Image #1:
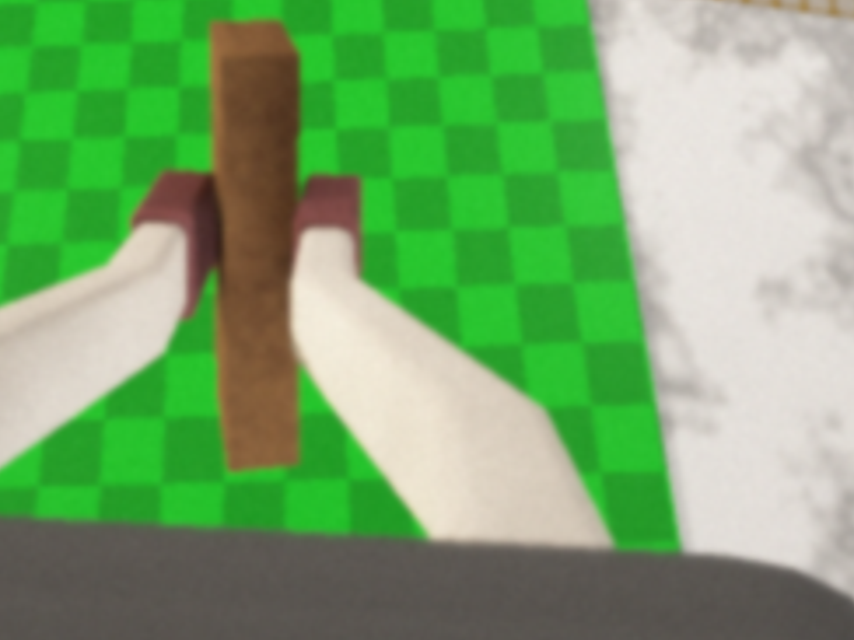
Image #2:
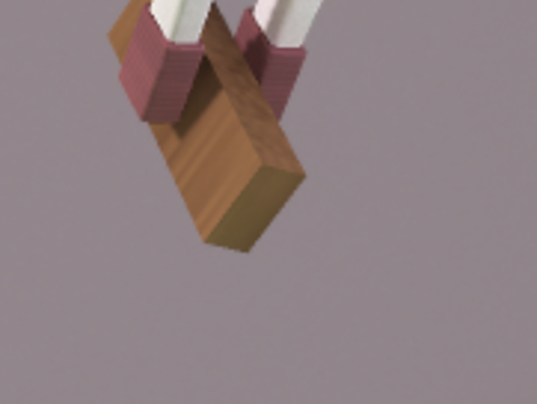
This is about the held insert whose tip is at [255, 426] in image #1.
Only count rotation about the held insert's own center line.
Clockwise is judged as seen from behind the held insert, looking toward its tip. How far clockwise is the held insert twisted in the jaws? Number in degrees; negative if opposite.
-14

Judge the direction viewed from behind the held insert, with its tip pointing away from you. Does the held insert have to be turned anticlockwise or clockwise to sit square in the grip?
clockwise

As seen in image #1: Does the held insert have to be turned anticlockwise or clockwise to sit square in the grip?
clockwise

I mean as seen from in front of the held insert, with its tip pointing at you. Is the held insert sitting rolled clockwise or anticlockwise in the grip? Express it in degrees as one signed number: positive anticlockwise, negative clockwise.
-14
